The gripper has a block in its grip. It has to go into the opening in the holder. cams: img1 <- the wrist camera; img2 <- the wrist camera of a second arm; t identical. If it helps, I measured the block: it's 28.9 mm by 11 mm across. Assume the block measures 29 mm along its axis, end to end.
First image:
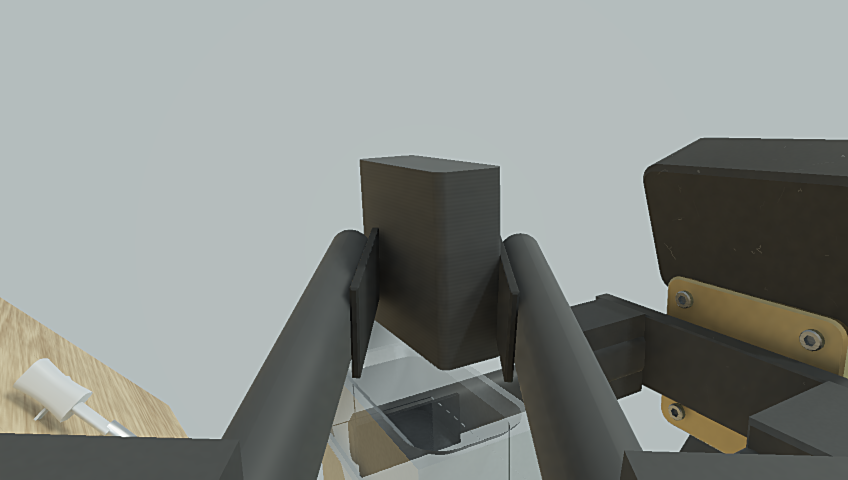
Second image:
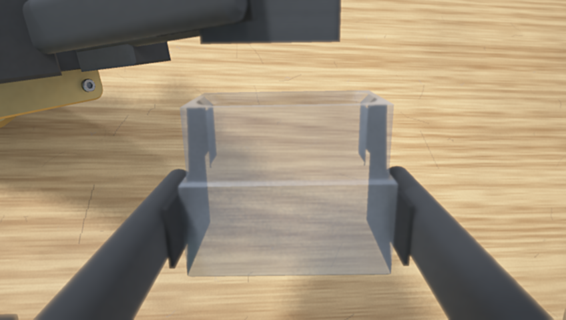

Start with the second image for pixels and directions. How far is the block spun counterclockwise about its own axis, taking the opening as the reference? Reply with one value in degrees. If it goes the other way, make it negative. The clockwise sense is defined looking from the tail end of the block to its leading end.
0
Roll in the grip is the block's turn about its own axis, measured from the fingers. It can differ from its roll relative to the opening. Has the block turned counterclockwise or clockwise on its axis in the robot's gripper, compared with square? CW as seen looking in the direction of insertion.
counterclockwise
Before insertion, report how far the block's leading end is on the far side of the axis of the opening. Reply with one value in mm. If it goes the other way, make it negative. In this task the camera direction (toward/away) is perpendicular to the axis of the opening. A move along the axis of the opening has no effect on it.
0.4
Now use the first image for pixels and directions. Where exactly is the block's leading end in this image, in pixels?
[428, 332]
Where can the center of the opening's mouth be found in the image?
[423, 387]
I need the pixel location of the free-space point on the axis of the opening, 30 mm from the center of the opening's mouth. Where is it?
[417, 224]
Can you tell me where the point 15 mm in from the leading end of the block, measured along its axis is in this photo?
[425, 247]
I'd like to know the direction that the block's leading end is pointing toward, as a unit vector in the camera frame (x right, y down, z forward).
[0.03, 0.97, 0.23]
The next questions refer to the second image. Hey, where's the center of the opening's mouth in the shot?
[286, 97]
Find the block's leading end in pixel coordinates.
[270, 43]
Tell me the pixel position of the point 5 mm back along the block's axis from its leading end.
[270, 18]
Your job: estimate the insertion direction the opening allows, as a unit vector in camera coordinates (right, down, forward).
[0.02, 0.95, 0.30]
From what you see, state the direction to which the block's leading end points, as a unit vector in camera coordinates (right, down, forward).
[0.02, 0.95, 0.30]
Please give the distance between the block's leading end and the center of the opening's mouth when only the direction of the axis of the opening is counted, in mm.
11.8
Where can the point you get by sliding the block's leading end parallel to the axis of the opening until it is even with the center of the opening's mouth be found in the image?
[272, 97]
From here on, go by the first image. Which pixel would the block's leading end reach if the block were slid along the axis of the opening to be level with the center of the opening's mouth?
[430, 395]
